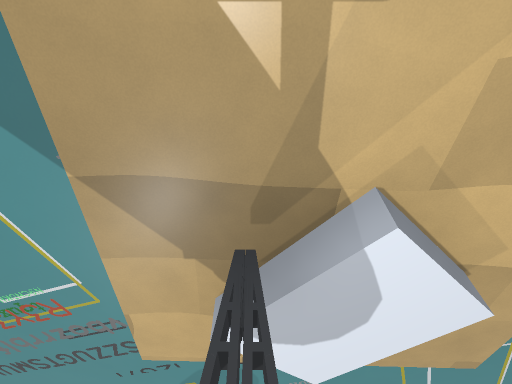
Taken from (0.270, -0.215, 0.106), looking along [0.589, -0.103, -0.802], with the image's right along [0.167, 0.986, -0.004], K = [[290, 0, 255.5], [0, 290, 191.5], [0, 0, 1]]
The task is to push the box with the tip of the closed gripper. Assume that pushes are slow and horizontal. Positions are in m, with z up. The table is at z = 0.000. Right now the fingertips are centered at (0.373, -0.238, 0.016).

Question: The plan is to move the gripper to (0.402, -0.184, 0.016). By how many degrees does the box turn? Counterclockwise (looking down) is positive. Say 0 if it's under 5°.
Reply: -26

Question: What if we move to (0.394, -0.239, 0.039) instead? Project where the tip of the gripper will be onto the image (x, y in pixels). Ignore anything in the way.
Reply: (250, 329)

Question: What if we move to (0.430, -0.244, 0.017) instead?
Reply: (253, 324)

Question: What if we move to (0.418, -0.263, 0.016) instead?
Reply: (216, 313)

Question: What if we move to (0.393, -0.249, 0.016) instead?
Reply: (231, 284)
